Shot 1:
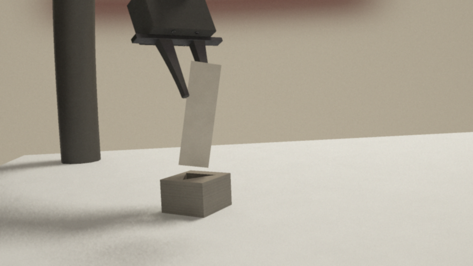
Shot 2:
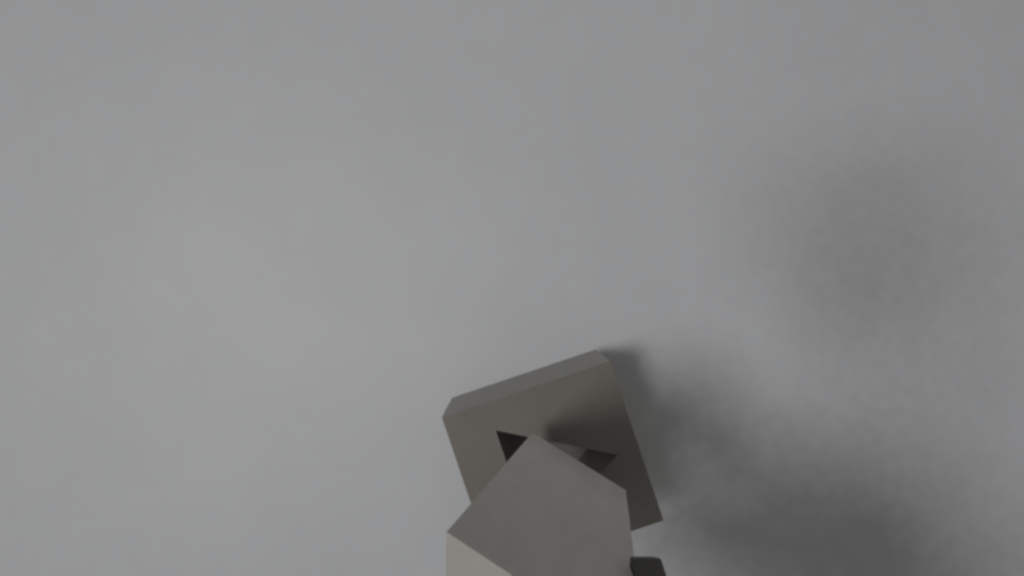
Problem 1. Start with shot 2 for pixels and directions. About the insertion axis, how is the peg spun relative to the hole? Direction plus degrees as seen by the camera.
CW 19°
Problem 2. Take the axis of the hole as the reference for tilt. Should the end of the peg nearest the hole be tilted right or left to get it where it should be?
left
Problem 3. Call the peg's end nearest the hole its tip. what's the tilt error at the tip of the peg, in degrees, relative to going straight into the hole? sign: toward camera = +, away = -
-7°
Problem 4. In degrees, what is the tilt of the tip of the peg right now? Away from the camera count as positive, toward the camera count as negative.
+7°
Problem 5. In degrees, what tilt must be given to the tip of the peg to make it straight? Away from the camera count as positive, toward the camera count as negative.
-7°
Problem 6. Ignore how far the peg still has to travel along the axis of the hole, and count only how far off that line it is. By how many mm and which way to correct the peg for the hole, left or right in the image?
3.8 mm left
